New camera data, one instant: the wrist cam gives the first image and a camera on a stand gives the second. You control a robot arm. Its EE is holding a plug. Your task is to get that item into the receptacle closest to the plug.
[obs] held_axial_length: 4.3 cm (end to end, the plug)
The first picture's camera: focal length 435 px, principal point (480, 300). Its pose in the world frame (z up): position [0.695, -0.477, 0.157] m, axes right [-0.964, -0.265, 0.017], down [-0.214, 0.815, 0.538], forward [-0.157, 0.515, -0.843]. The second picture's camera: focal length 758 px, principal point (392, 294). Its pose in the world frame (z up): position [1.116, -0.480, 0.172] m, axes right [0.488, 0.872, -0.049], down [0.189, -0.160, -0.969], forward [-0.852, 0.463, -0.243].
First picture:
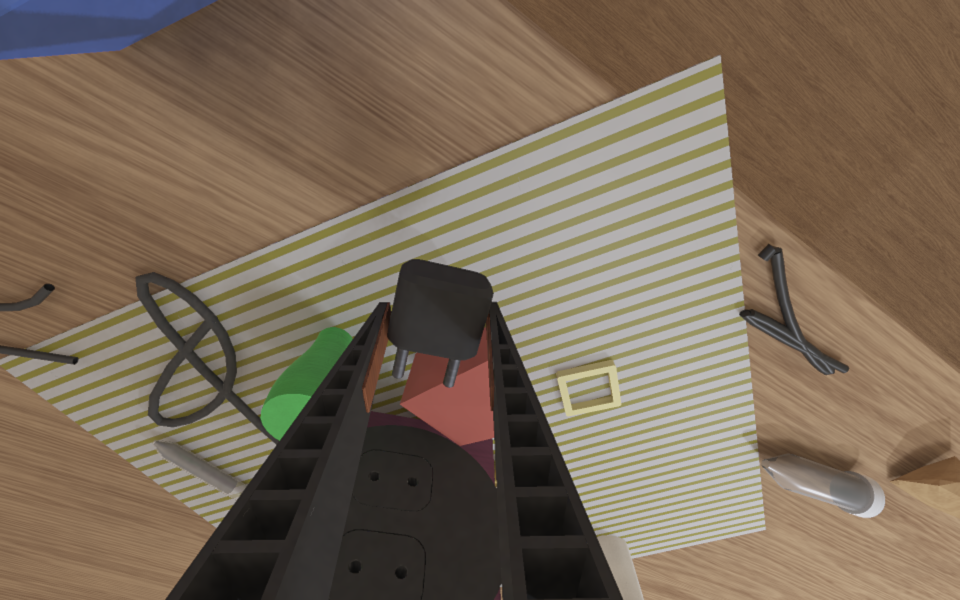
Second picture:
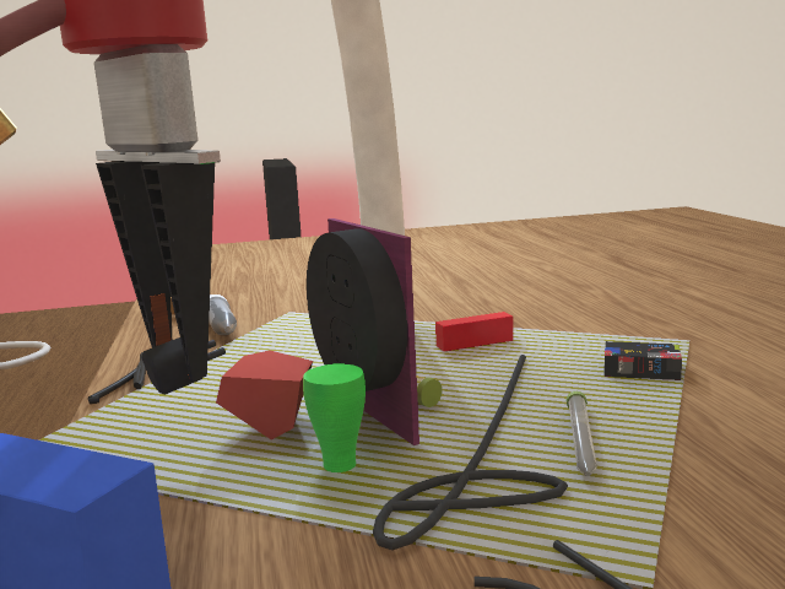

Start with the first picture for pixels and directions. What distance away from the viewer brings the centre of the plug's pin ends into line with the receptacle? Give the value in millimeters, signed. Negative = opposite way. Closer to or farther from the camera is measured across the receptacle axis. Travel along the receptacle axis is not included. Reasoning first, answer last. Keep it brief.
The first picture: tip at (422, 380), receptacle at (393, 478)
The second picture: tip at (219, 346), receptacle at (343, 343)
Let g be the gap along the axis, d the offset away from the first picture's camera, and s the offset to the right in the first picture
s ≈ 1.0 mm
In the first picture it looks 34.5 mm out along the axis: 0.57 g + 0.82 d = 34.5
In the second picture it looks 72.9 mm out along the axis: 0.92 g + 0.16 d + 0.36 s = 72.9
Solving: g = 81.4 mm, d = -14.5 mm
Answer: 14.5

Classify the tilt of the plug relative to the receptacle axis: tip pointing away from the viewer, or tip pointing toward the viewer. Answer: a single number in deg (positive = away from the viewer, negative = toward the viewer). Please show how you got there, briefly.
If it were straight, the plug would be seen about 47° from end-on
It's seen about 58° from end-on
Its rear end leans 58 - 47 = 11° away from the viewer, so its tip points toward the viewer
Answer: -11

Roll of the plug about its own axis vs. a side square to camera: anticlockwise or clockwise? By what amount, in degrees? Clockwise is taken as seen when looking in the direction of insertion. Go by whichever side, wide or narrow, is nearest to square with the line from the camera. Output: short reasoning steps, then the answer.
Across its tip, its midline runs from (391, 375) to (453, 386)
Square to the camera, that would run from (392, 373) to (453, 387)
So it's rolled about 4° anticlockwise
Answer: Anticlockwise, 4 degrees
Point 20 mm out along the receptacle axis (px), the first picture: (400, 453)
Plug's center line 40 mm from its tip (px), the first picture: (446, 280)
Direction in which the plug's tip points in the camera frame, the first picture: [-0.25, 0.91, 0.34]
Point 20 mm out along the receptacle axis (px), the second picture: (315, 349)
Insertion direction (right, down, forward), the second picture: [0.87, -0.16, 0.46]
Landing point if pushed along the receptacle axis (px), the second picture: (342, 322)
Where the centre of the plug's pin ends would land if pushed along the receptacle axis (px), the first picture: (388, 506)
